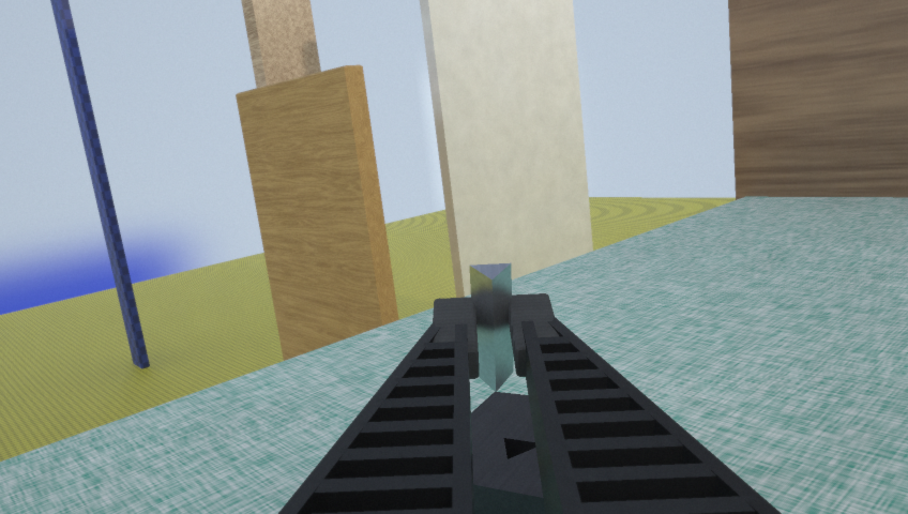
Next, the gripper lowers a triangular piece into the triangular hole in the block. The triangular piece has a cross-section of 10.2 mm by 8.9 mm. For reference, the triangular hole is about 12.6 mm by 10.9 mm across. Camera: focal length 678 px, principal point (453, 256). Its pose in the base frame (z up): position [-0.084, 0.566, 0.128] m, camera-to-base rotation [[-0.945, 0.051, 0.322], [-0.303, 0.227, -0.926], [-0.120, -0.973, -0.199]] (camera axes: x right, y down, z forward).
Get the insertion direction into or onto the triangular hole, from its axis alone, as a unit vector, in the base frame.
[0.00, 0.00, -1.00]
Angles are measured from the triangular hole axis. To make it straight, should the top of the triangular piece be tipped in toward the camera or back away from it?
It should be tipped 12.1 degrees back away from the camera.
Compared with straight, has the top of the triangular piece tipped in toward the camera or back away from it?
It has tipped 12.1 degrees in toward the camera.
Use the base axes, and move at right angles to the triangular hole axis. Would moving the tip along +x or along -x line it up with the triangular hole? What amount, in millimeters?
2 mm -x
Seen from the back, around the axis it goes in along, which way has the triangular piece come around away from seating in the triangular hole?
Counterclockwise
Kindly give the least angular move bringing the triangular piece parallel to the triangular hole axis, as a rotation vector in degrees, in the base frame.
[10, 7, 0]
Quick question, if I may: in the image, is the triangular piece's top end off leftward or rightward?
It is off 4.0° rightward.
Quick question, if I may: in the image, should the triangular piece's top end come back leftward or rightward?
It should come back 4.0° leftward.
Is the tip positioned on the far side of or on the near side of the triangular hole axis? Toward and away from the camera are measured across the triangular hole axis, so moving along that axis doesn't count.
Near side
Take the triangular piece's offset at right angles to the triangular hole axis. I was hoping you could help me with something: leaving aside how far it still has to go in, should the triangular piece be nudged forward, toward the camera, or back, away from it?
back
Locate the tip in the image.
(494, 378)
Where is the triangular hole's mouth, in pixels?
(518, 446)
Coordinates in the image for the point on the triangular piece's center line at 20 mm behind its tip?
(492, 310)
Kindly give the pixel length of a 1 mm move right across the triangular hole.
3.6
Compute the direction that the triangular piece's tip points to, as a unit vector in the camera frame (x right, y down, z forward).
[0.05, 0.91, 0.40]
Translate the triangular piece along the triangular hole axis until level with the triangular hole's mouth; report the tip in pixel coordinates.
(504, 463)
